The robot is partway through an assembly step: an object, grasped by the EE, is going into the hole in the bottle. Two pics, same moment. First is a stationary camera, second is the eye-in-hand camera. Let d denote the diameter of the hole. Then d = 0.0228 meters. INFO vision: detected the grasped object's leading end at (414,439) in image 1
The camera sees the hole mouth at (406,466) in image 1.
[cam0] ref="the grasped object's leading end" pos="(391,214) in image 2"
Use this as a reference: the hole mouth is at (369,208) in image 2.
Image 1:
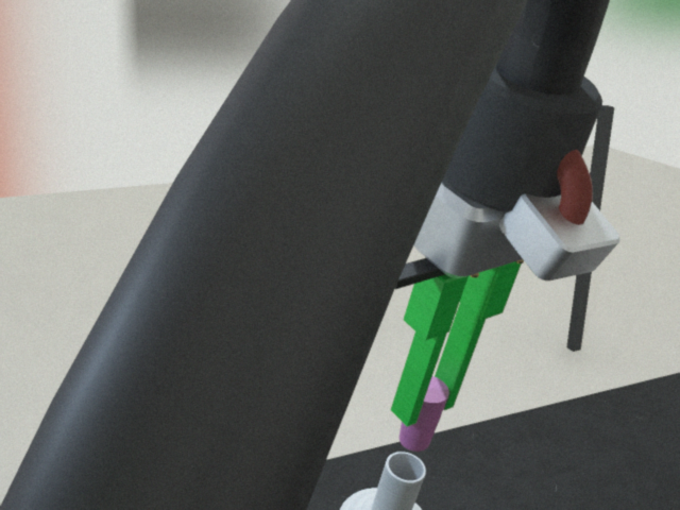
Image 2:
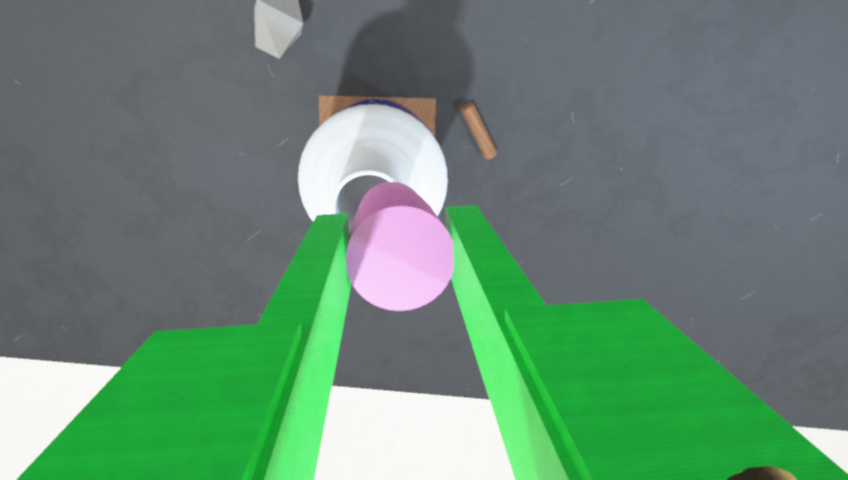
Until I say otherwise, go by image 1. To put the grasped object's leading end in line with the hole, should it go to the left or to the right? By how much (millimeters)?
0.8 mm right
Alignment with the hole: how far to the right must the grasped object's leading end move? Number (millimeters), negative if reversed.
+0.8
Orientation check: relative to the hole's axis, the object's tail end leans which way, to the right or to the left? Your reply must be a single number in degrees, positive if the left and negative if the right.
+2
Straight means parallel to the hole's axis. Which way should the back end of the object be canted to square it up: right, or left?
It should be canted right.
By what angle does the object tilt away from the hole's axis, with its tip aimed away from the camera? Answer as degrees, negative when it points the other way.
+1
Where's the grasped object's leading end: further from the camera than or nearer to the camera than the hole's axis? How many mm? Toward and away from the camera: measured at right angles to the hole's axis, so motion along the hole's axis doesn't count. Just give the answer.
9.0 mm nearer
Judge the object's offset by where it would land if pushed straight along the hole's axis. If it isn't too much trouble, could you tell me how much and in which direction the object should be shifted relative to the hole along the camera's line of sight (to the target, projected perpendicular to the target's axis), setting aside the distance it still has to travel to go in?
9.0 mm away from the camera
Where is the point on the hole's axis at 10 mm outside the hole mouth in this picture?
(410,455)
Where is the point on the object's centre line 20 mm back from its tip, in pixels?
(421,415)
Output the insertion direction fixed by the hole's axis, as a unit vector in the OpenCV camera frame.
[-0.20, 0.82, 0.54]
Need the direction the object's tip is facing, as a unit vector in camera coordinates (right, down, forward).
[-0.16, 0.82, 0.55]
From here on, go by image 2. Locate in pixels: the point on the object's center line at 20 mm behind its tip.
(395,233)
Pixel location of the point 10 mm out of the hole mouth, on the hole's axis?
(368,214)
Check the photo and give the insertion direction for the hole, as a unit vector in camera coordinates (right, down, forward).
[-0.06, -0.26, 0.96]
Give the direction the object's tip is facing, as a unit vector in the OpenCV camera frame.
[-0.10, -0.28, 0.96]
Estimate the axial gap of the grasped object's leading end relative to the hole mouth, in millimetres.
31.5
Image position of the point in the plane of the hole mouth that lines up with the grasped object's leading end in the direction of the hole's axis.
(391,193)
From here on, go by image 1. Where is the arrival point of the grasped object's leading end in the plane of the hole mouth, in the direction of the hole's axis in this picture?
(401,476)
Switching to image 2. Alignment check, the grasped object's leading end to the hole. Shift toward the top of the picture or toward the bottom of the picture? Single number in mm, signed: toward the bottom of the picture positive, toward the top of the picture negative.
+4.9
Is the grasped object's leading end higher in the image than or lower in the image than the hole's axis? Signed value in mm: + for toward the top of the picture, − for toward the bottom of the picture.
+4.9
